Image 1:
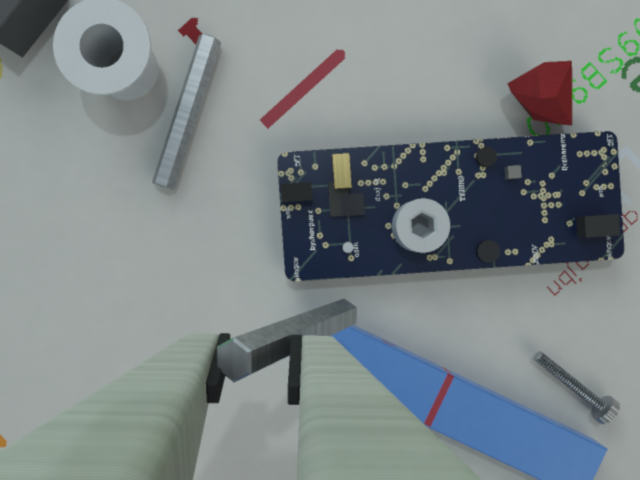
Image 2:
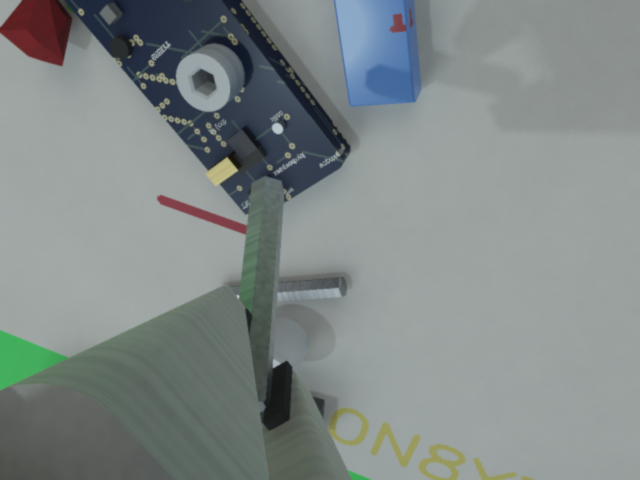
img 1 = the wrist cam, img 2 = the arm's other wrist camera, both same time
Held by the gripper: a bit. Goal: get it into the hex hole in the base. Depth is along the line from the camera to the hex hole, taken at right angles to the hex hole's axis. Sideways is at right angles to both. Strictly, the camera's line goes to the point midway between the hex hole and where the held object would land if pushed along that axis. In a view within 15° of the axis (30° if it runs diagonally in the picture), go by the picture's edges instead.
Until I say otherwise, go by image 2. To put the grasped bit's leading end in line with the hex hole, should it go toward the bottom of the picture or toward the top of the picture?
Up

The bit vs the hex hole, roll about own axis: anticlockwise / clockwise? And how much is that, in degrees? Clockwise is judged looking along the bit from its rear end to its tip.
5 deg clockwise

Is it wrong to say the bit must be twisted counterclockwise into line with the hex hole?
No

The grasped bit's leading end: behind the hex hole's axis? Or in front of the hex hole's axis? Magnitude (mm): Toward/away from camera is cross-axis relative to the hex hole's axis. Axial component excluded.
19 mm in front

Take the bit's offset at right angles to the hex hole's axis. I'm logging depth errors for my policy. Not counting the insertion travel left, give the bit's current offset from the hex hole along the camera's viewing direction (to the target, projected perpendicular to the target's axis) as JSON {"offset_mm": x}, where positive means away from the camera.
{"offset_mm": -19}

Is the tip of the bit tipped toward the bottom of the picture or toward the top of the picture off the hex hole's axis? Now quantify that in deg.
24 deg up
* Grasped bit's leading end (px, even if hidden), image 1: [344, 313]
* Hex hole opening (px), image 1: [423, 225]
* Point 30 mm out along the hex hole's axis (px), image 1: [445, 223]
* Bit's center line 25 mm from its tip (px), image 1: [301, 331]
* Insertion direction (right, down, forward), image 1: [-0.02, -0.01, 1.00]
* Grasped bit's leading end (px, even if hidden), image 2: [268, 186]
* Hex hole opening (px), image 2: [202, 83]
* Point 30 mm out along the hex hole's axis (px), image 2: [147, 122]
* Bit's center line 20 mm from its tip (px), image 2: [262, 257]
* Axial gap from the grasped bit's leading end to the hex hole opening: 37 mm
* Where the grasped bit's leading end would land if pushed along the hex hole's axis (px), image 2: [317, 125]
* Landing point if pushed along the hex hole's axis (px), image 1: [337, 298]

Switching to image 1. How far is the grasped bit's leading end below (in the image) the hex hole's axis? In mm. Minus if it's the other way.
22

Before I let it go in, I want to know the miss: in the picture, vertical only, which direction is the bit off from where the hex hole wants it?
Down

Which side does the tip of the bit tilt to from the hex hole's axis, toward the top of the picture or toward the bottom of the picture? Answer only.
Up

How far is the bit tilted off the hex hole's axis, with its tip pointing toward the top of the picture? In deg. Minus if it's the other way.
2
